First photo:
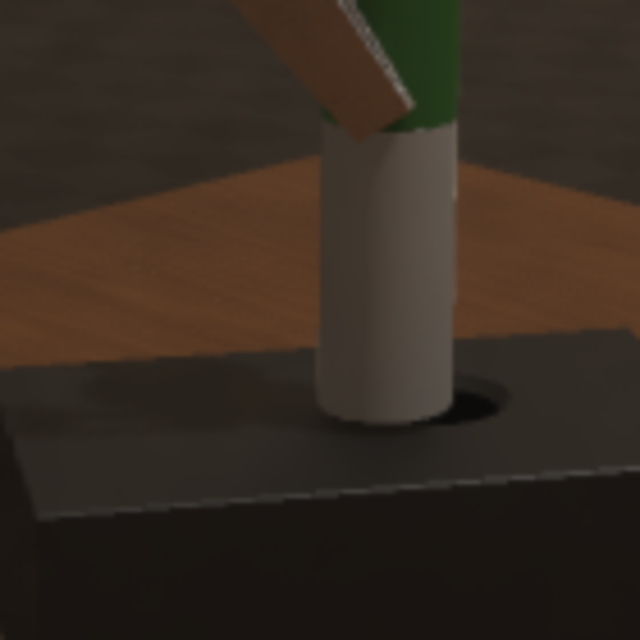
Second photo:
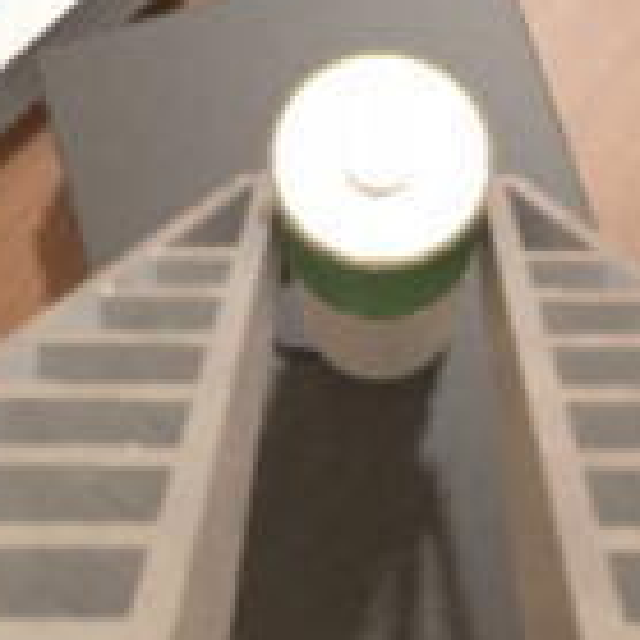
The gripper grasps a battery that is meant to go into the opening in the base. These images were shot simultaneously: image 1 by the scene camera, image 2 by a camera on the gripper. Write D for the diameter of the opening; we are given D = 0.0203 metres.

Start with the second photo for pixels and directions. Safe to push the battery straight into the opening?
Not yet. Shift the battery 8.1 mm left and 5.3 mm toward the top of the picture. Then guide it straight in.
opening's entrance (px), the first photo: (427, 397)
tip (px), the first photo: (384, 403)
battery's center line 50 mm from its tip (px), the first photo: (391, 54)
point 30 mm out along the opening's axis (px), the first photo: (431, 194)
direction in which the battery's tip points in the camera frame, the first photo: [-0.06, 0.97, 0.22]
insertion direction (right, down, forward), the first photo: [-0.06, 0.97, 0.22]
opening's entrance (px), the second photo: (313, 264)
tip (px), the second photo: (379, 304)
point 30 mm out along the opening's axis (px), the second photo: (301, 204)
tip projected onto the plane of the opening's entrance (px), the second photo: (379, 307)
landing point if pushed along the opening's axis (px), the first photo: (384, 415)
